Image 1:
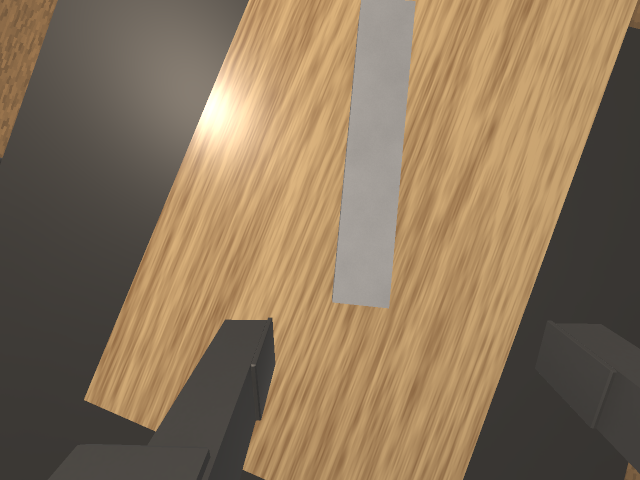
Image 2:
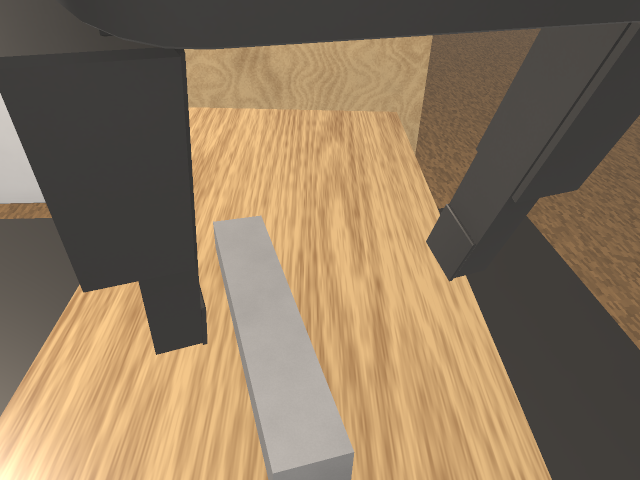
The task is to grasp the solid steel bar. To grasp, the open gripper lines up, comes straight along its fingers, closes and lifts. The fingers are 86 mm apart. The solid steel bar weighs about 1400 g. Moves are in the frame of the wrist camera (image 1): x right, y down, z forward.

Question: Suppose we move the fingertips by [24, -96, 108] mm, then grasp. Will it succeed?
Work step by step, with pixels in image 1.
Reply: Open fingertips: [331, 150] and [455, 149]
Their height above the table: 13 mm
Way in: clear.
The fingers overlap it by 15 mm from their tips.
Width at the pads: 36 mm
Once gripped, the pads press on it head-on.
Weight: about 1400 g
Center of mass: [372, 154]
The pads can hold that.
Answer: Yes
